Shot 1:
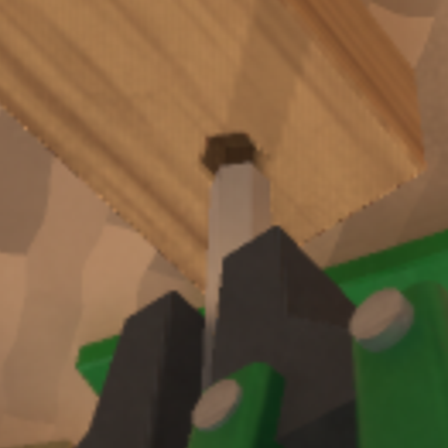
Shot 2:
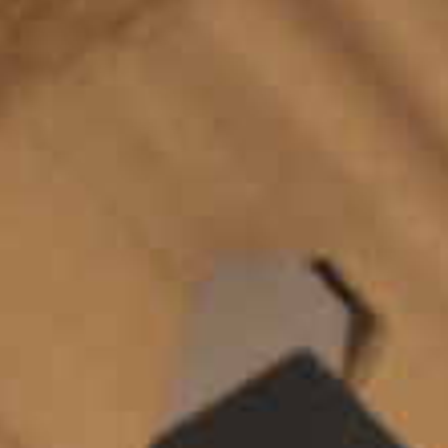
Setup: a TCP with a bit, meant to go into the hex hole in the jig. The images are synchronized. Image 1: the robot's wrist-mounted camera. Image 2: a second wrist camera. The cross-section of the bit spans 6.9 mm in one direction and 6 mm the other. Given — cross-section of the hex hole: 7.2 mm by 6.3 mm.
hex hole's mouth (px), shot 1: (231, 161)
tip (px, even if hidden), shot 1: (240, 182)
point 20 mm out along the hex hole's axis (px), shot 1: (218, 271)
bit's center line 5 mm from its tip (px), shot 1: (240, 211)
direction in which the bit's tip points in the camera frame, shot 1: [-0.06, -0.73, 0.68]
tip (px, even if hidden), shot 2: (265, 315)
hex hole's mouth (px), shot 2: (292, 335)
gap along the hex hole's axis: 1.4 mm
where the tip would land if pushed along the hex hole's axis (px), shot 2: (267, 295)
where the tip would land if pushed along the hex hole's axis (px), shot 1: (241, 176)
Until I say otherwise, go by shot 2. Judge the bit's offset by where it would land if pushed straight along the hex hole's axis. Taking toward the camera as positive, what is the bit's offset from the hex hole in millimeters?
1.9 mm
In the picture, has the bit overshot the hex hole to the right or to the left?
It has overshot to the left.
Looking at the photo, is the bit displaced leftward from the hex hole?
Yes
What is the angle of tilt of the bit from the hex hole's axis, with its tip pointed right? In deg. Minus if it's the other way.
3
